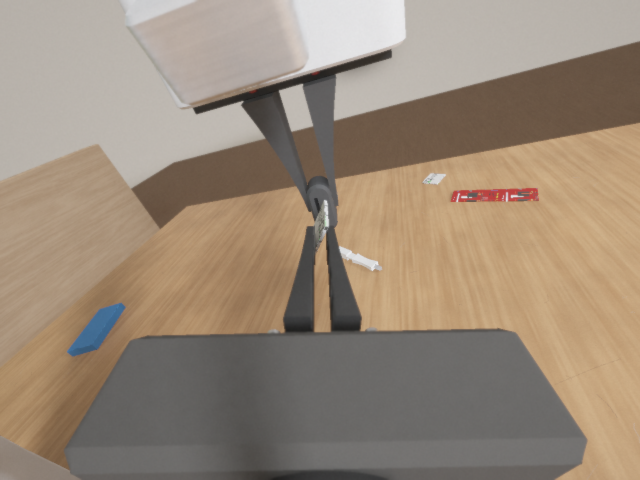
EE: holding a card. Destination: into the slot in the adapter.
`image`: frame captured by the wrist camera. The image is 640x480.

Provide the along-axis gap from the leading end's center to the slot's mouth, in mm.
2.2 mm
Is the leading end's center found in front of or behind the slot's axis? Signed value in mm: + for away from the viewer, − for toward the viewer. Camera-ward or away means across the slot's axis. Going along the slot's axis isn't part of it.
-0.1
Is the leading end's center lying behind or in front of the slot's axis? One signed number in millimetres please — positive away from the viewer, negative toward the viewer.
-0.1
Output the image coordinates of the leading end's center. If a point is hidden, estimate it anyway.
(319, 214)
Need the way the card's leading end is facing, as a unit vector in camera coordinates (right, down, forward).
[-0.01, -0.60, 0.80]
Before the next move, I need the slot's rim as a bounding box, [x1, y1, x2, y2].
[313, 197, 325, 226]
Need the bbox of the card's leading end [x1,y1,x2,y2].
[312, 199, 327, 227]
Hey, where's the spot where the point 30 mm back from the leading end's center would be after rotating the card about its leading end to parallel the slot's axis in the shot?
(319, 239)
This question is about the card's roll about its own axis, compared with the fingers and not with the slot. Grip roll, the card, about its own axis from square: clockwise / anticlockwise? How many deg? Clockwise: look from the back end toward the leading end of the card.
Clockwise, 21 degrees
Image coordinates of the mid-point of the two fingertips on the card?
(320, 234)
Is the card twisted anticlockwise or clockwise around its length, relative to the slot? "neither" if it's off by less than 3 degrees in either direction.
Clockwise
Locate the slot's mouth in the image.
(319, 212)
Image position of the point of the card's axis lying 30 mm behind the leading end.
(320, 239)
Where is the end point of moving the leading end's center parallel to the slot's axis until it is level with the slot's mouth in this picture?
(319, 212)
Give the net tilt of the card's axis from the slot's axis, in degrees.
1 degree
